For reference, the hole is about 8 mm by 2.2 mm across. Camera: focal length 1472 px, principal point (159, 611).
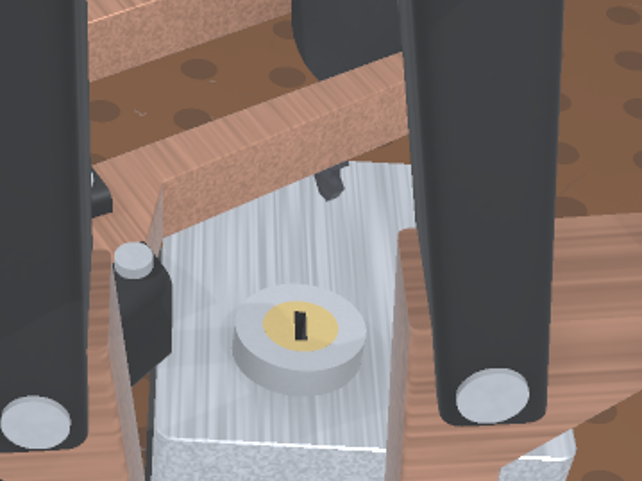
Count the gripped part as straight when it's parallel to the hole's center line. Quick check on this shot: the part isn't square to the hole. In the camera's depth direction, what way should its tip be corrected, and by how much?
Toward the camera, 6°
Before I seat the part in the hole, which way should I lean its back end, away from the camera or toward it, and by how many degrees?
Away from the camera, by 6 degrees.
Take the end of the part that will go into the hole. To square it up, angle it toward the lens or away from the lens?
Toward the lens
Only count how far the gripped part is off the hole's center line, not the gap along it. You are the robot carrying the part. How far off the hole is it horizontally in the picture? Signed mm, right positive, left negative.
+1.2 mm
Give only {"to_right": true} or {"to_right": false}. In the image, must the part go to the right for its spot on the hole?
{"to_right": false}
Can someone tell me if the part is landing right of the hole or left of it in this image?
It's landing right of it.
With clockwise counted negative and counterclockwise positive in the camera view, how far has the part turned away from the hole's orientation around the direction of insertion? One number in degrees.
+31°
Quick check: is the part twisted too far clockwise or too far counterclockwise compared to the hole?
counterclockwise
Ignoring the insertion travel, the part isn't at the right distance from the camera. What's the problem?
It's too close to the camera.
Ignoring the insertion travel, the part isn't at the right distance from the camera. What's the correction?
Move it farther from the camera.
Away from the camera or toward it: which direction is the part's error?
Toward the camera.
